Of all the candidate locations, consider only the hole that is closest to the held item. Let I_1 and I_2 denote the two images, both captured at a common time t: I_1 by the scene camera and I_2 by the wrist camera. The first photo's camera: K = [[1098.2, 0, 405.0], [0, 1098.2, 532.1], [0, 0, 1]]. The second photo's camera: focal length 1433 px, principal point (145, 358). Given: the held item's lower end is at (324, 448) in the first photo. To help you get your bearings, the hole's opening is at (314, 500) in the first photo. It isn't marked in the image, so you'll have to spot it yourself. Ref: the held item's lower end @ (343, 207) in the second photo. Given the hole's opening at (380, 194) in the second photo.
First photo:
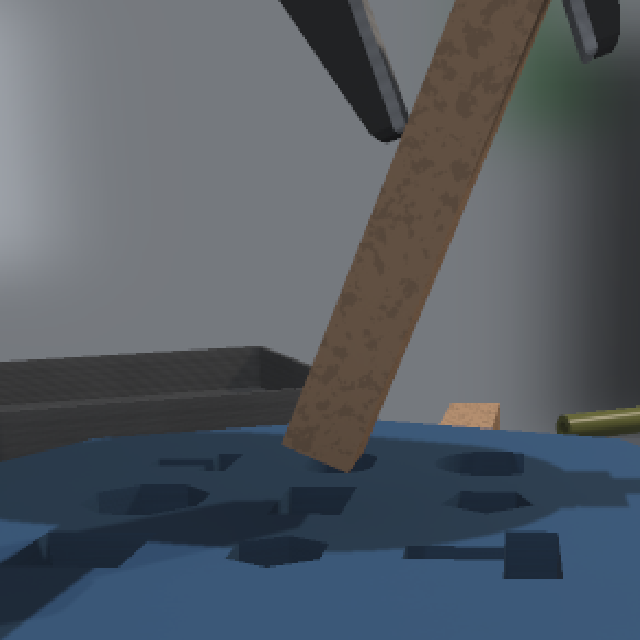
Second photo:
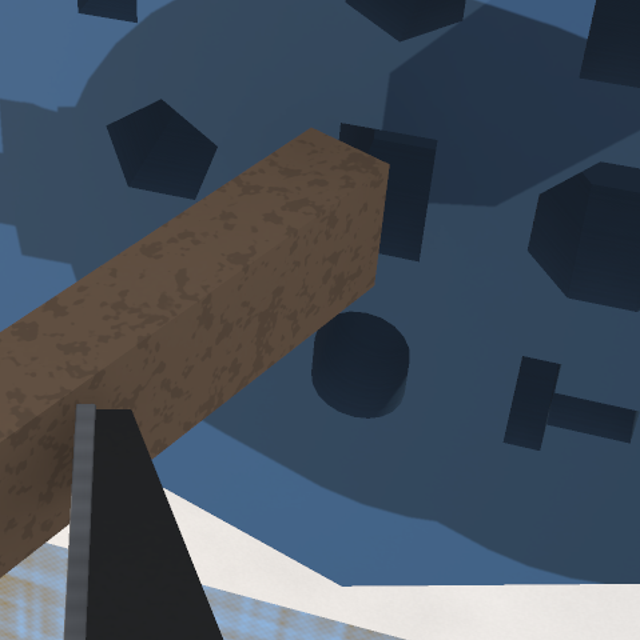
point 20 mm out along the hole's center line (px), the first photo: (309, 396)
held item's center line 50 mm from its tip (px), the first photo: (429, 187)
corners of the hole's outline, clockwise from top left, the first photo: (290, 486), (356, 487), (340, 514), (267, 514)
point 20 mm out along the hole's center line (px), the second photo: (348, 275)
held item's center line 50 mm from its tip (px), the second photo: (84, 394)
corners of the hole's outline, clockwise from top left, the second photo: (340, 122), (437, 139), (419, 261), (328, 243)
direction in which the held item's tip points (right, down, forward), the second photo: [0.69, -0.50, 0.53]
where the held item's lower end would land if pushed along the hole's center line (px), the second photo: (361, 164)
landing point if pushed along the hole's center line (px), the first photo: (326, 505)
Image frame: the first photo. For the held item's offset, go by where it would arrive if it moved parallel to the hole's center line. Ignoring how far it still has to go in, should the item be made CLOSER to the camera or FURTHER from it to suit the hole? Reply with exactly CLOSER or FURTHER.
FURTHER
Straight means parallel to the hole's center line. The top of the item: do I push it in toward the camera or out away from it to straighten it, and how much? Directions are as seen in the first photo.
Out away from the camera, 3.7 degrees
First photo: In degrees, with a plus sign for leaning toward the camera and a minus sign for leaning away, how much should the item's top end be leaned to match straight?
-3.7°
